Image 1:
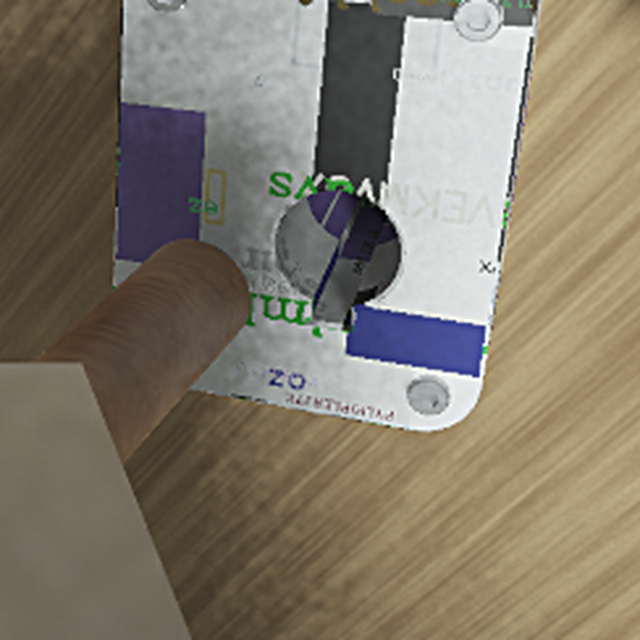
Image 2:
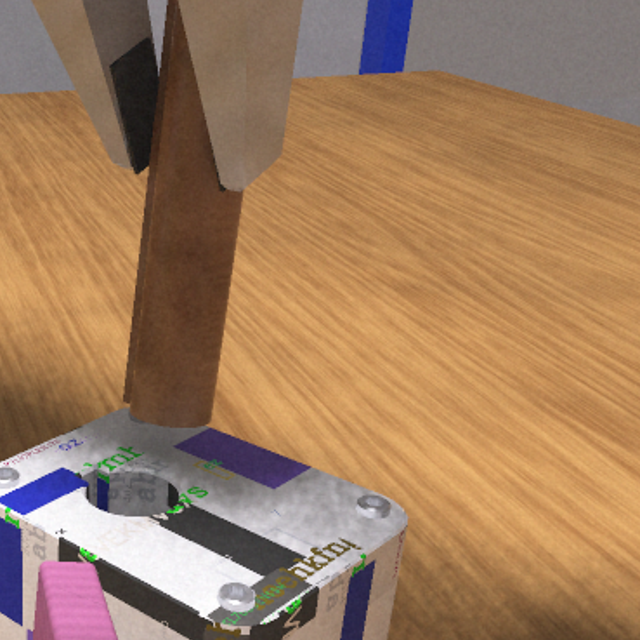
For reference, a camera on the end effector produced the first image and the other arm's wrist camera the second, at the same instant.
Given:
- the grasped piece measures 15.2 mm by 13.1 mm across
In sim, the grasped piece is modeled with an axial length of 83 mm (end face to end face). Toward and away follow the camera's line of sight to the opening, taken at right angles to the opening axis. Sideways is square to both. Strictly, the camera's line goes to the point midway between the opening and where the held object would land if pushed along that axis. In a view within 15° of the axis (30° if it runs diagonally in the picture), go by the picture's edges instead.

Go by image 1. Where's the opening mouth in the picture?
[336, 251]
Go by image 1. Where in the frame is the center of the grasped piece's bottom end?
[196, 292]
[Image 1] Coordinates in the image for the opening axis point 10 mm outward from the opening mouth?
[320, 286]
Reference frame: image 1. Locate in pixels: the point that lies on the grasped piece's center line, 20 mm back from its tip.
[119, 370]
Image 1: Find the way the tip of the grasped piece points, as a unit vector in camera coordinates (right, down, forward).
[0.49, -0.37, 0.79]
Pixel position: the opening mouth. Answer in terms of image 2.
[132, 491]
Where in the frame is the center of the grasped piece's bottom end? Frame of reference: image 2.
[170, 414]
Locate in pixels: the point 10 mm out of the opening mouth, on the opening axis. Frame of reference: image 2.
[134, 432]
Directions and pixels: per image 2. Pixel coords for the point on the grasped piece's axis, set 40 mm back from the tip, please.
[202, 159]
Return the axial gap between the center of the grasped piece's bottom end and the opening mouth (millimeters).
6.6 mm
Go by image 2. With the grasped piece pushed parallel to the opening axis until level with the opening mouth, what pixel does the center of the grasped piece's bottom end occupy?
[168, 450]
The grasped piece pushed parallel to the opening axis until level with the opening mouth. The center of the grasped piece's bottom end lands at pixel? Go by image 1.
[211, 270]
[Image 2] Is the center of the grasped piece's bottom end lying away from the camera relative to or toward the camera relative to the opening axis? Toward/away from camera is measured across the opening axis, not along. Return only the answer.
Away
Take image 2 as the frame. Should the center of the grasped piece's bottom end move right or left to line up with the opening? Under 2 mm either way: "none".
Left
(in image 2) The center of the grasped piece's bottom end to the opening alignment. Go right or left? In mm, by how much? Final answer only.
Left, 5.3 mm
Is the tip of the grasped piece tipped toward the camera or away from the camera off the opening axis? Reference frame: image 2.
Toward
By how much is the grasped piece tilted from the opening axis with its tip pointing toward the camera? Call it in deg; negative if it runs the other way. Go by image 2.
7.6
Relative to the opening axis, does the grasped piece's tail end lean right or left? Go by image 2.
Right
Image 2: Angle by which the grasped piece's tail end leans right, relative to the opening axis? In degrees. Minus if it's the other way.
3.7
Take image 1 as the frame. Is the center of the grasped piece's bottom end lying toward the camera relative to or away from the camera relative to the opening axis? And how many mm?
Away, 9.7 mm
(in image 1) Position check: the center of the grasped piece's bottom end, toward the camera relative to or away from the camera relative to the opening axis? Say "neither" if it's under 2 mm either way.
Away
